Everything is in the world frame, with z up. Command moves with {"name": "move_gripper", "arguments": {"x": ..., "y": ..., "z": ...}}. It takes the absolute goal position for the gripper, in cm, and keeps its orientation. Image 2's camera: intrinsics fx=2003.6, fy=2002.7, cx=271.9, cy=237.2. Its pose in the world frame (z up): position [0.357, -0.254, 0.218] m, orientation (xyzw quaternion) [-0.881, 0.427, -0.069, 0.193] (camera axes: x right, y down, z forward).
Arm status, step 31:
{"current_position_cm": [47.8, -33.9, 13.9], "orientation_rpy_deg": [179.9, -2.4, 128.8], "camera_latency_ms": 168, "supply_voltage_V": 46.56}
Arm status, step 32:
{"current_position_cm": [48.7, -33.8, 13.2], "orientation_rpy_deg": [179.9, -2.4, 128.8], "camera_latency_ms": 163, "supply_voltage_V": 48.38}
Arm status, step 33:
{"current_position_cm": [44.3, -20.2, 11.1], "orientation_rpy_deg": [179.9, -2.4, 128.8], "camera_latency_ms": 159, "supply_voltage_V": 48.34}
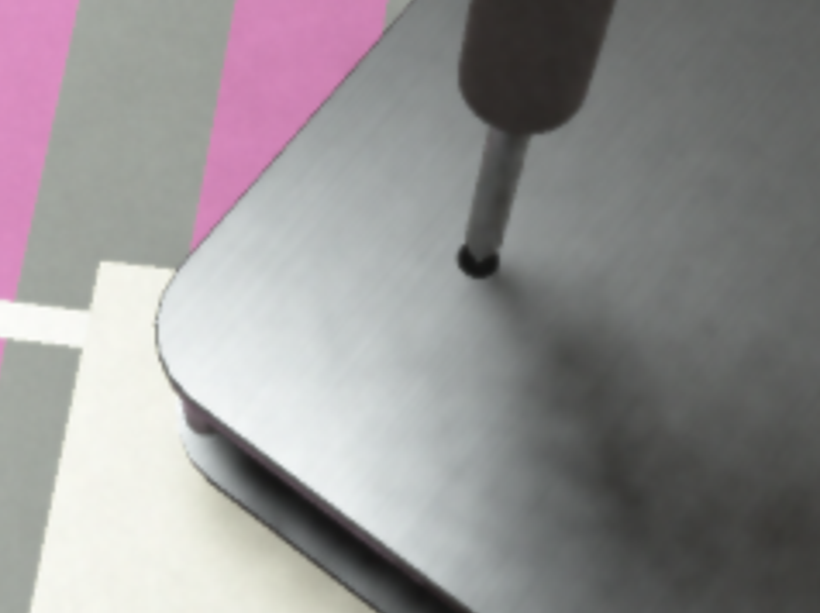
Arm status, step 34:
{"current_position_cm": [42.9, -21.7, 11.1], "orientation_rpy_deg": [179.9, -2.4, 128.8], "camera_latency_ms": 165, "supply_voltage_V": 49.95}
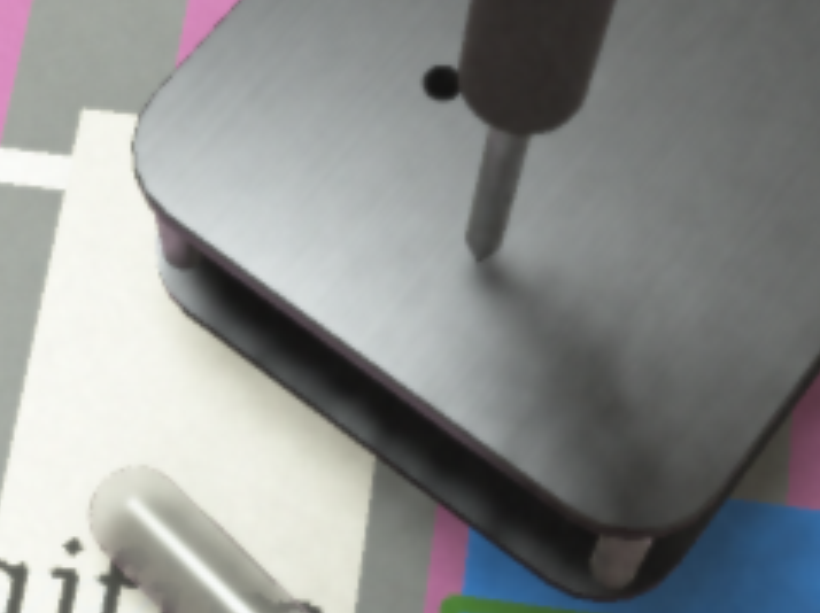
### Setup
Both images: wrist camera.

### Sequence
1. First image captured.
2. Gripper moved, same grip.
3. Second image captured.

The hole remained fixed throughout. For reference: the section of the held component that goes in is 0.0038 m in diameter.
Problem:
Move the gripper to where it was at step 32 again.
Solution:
{"name": "move_gripper", "arguments": {"x": 48.7, "y": -33.8, "z": 13.2}}
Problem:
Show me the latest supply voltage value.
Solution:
49.95 V
